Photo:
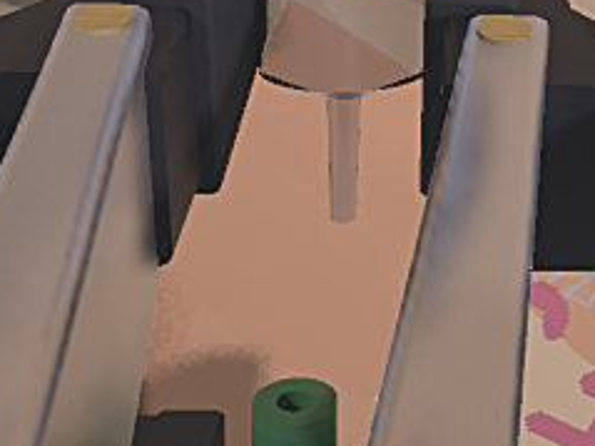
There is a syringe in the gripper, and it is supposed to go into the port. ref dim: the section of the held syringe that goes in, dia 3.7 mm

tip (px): (343, 217)
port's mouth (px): (295, 401)
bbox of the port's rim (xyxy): [276, 390, 314, 411]
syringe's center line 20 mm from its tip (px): (344, 45)
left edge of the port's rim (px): (276, 402)
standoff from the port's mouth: 0.0230 m
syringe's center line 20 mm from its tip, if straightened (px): (346, 47)
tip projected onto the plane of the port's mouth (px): (339, 402)
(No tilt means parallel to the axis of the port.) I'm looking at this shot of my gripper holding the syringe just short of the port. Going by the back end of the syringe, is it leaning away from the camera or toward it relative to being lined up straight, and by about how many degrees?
Away from the camera, 3.2°
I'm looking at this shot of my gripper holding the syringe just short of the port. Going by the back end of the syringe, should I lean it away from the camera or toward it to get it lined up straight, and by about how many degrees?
Toward the camera, 3.2°
